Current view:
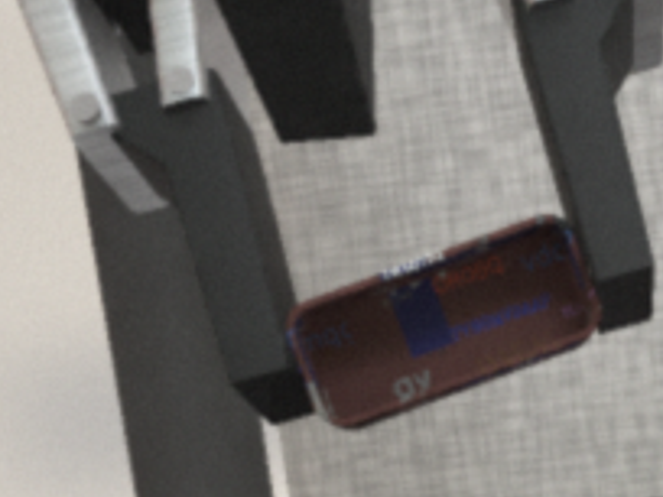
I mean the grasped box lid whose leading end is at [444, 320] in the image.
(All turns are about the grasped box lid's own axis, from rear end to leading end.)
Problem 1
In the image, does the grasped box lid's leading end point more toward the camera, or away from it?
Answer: toward

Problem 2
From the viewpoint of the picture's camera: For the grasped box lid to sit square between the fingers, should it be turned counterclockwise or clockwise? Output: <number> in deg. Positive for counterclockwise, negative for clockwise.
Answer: -5

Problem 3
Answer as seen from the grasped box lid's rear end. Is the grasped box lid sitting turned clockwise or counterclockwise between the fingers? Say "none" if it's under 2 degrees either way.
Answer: clockwise
